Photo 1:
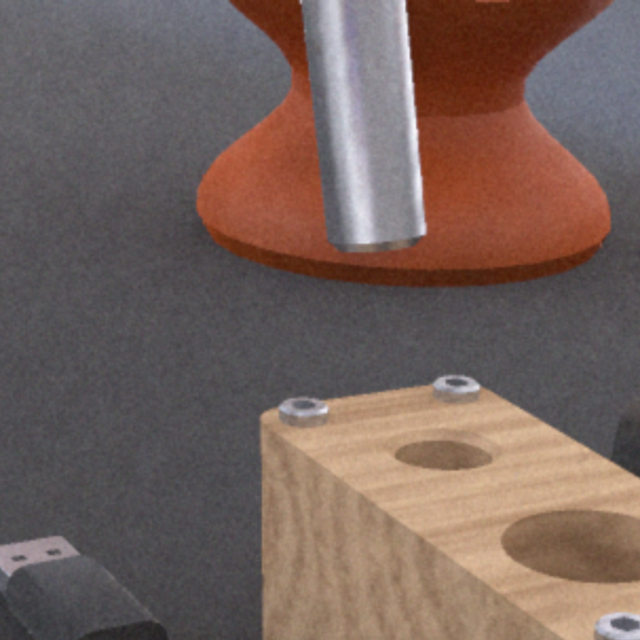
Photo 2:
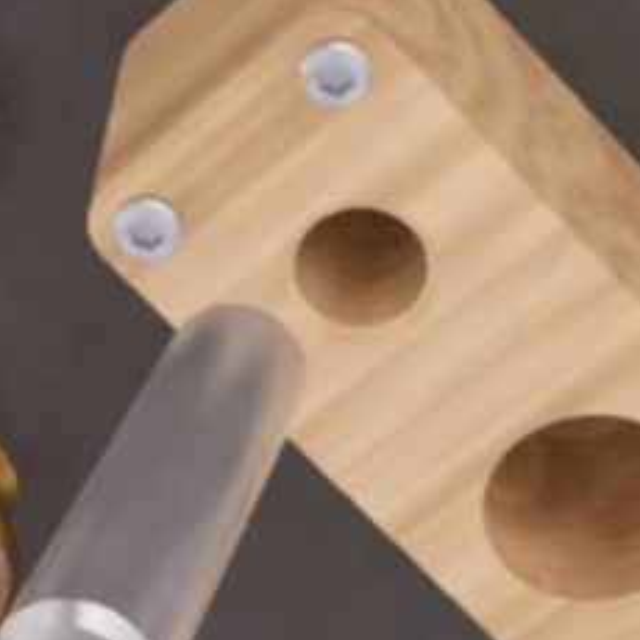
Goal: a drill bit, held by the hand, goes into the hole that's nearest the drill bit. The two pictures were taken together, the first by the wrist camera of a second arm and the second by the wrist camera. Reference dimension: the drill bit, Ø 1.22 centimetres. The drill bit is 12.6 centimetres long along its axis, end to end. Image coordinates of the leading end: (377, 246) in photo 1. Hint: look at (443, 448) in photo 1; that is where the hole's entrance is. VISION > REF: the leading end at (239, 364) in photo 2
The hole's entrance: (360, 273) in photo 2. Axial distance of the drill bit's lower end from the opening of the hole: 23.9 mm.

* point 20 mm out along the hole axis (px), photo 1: (449, 293)
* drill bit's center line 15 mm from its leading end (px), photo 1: (365, 119)
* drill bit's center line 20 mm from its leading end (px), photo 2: (189, 461)
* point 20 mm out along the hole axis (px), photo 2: (357, 379)
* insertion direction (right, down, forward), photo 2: [0.10, -0.52, 0.85]
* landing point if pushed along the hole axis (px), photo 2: (253, 239)
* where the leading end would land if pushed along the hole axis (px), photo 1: (373, 431)
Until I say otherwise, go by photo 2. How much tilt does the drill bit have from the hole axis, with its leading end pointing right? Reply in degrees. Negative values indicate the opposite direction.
9
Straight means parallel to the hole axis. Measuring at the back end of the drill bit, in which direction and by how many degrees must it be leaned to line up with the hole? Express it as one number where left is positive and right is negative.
-9°
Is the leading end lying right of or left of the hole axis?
left
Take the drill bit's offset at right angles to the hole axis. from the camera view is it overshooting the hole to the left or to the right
to the left
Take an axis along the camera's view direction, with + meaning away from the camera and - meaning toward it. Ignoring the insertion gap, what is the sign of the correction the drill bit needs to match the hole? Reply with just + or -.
+
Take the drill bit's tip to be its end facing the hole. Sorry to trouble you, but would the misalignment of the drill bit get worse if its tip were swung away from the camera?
Yes
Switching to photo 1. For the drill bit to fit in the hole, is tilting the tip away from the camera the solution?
Yes
